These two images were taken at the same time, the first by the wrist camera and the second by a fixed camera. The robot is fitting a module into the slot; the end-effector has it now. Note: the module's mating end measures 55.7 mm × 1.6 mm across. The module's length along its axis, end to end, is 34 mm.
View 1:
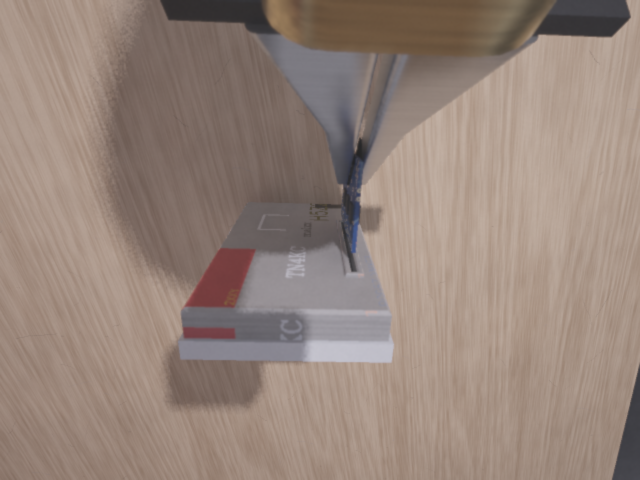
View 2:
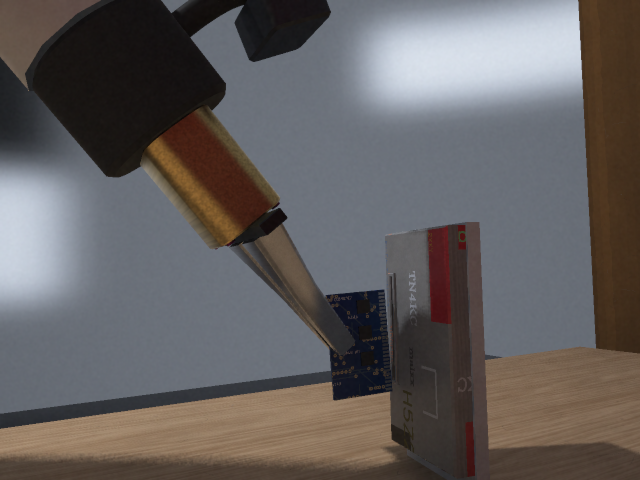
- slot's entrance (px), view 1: [347, 241]
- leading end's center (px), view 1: [347, 230]
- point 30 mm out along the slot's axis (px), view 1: [352, 173]
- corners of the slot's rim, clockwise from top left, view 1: [340, 220], [345, 220], [357, 270], [351, 270]
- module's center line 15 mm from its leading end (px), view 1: [349, 198]
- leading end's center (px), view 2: [387, 340]
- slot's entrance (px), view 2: [392, 328]
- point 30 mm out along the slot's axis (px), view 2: [341, 331]
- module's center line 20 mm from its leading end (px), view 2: [354, 344]
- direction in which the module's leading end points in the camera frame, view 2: [0.94, -0.06, 0.33]
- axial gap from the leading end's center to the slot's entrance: 2.7 mm
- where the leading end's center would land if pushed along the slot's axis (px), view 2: [392, 339]
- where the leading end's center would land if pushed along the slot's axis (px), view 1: [346, 236]
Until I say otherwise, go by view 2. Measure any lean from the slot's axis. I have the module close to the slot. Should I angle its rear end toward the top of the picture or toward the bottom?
Top
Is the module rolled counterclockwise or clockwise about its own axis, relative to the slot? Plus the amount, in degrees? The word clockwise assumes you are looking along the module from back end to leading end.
0 degrees
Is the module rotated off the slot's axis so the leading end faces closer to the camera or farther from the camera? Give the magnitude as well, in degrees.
1 degree closer
